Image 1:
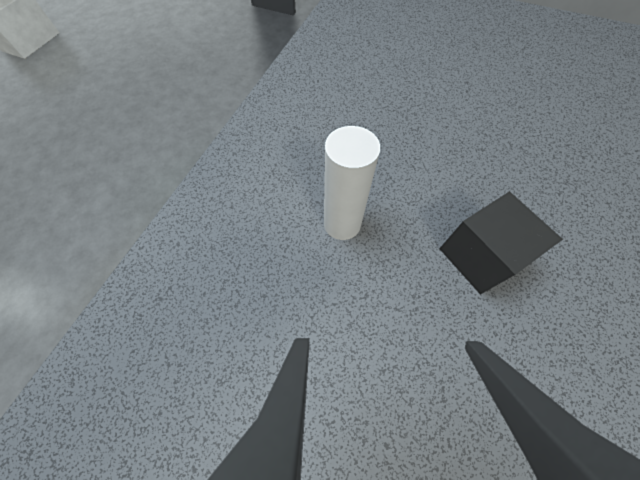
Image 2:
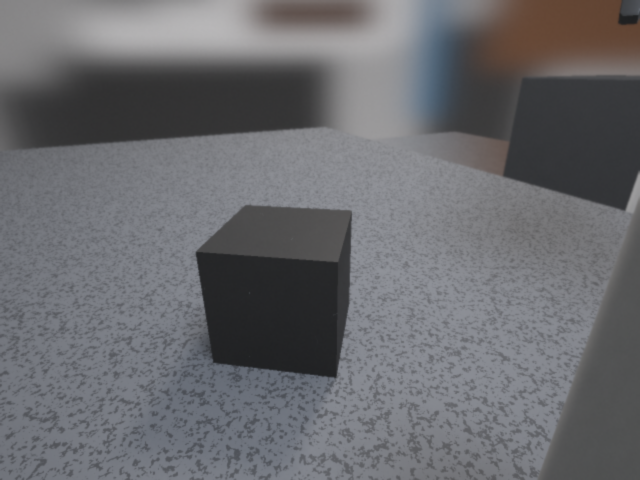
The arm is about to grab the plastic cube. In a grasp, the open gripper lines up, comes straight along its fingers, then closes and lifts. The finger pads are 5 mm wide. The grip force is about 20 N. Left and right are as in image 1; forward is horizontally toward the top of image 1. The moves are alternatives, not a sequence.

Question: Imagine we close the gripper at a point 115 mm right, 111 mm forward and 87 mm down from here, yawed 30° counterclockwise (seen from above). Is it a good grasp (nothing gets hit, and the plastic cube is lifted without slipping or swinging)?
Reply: Yes

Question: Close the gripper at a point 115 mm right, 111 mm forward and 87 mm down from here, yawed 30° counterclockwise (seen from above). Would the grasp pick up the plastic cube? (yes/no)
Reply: yes

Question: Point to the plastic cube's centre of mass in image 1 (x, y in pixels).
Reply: (494, 244)

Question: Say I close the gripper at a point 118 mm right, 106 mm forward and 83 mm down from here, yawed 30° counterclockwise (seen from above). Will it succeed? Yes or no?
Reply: Yes

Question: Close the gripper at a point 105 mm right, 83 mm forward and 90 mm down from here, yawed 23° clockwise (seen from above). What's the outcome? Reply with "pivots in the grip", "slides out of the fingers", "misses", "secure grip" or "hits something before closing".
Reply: hits something before closing

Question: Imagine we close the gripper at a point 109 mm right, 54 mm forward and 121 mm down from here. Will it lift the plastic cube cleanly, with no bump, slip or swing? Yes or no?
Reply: No

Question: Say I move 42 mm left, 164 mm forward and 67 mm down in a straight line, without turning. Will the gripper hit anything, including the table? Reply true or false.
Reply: true

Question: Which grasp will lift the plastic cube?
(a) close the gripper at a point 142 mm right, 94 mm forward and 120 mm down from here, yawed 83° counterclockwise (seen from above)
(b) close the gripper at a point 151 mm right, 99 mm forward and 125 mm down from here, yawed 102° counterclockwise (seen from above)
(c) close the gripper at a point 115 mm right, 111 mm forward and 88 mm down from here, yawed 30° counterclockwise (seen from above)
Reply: (c)

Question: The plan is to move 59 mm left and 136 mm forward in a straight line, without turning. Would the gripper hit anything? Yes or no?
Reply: No
